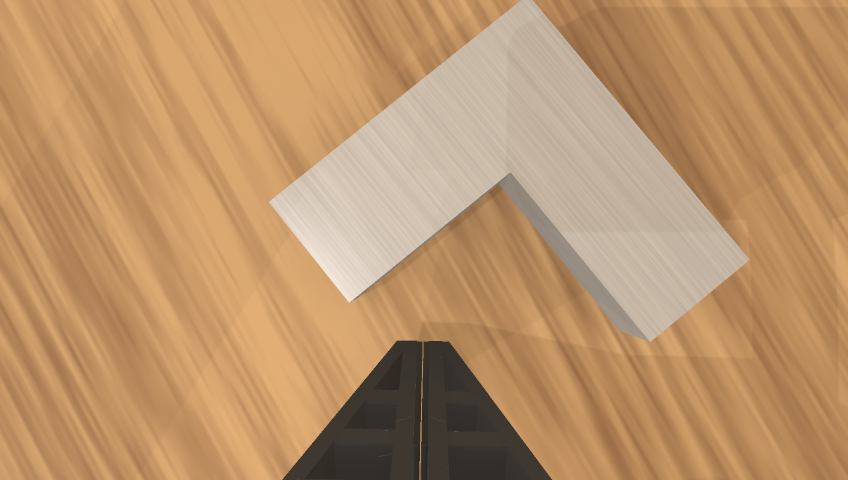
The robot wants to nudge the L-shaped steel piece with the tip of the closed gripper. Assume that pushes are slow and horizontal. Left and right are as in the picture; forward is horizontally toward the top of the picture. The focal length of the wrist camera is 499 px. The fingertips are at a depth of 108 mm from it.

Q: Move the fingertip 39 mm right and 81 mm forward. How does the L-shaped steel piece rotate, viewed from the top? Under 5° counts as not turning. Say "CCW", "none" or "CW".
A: CCW
